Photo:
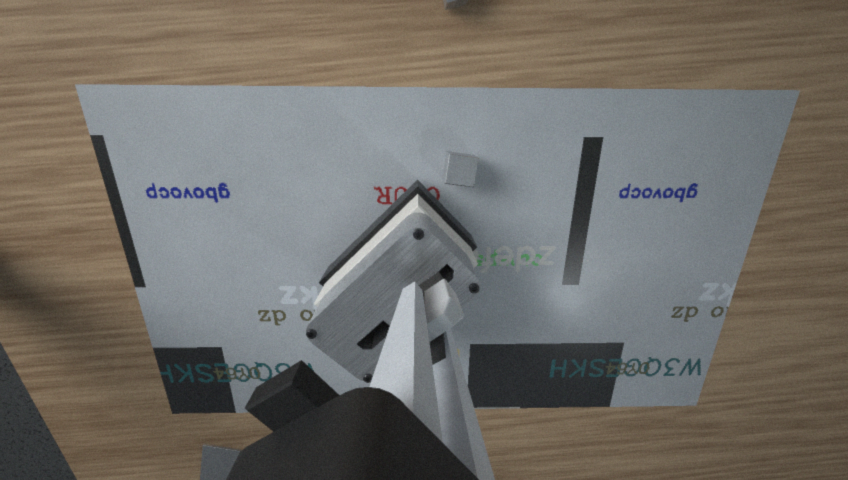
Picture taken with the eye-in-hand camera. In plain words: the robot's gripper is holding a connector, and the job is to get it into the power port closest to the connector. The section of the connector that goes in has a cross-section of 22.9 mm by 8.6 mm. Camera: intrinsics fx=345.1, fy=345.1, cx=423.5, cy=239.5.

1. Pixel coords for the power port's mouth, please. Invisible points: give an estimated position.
[437, 282]

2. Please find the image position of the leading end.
[425, 289]

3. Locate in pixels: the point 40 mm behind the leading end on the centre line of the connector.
[430, 324]

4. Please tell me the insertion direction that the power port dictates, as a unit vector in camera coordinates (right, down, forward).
[-0.03, -0.32, 0.95]

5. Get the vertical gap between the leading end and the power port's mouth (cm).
0.9 cm

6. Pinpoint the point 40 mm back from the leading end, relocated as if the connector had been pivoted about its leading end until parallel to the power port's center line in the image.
[428, 331]

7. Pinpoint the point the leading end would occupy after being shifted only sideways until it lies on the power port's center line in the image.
[438, 289]

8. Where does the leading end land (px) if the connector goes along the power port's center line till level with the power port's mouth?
[425, 282]

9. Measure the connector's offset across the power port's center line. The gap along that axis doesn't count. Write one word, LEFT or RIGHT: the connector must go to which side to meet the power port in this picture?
RIGHT

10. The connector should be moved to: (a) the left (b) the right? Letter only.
b

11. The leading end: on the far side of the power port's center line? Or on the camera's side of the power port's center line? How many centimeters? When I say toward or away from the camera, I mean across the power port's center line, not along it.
camera's side, 0.1 cm

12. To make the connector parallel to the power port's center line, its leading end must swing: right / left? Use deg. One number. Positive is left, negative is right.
-2

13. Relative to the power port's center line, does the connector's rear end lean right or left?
right

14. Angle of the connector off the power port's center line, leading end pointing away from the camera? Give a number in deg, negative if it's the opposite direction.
5

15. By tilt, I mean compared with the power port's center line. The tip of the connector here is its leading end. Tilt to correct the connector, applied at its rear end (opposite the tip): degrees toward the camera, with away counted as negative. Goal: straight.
-5°

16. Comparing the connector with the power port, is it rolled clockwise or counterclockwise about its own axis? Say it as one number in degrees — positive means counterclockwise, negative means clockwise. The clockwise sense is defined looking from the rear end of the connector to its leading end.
-9
